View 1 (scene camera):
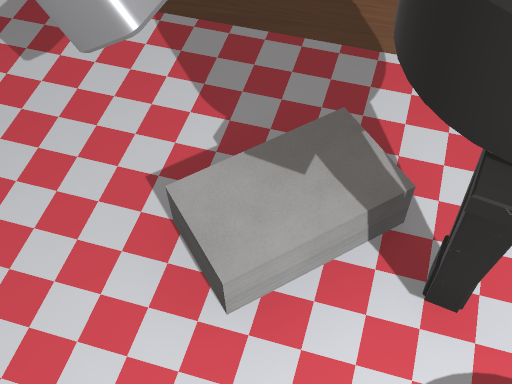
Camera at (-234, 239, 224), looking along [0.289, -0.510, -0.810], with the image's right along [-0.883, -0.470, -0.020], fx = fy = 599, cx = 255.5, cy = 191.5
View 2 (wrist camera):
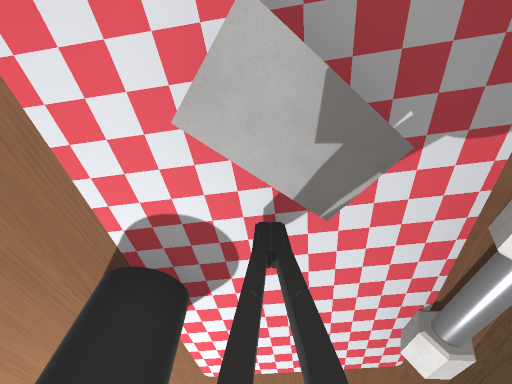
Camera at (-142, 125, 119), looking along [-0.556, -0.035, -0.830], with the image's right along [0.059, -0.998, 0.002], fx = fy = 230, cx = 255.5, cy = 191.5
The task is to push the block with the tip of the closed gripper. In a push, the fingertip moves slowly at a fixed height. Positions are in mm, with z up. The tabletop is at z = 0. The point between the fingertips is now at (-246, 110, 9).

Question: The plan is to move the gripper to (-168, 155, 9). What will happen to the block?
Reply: It slides, and turns clockwise by about 15° (seen from above).

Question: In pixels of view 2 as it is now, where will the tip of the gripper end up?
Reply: (185, 101)
